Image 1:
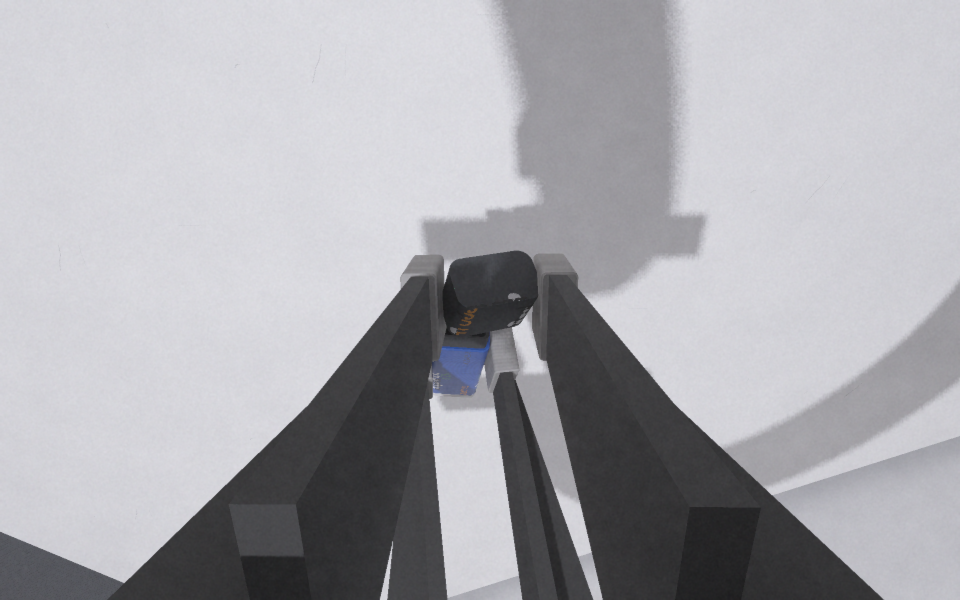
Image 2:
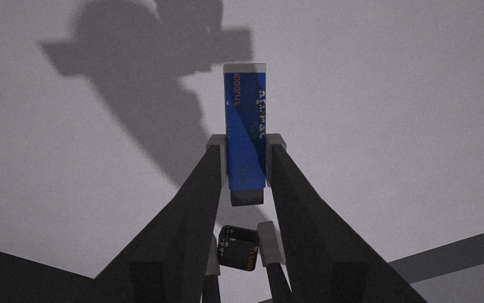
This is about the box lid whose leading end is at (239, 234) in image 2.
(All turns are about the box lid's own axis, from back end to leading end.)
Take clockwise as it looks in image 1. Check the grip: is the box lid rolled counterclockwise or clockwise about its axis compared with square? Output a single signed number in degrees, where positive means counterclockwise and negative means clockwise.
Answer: 17.2
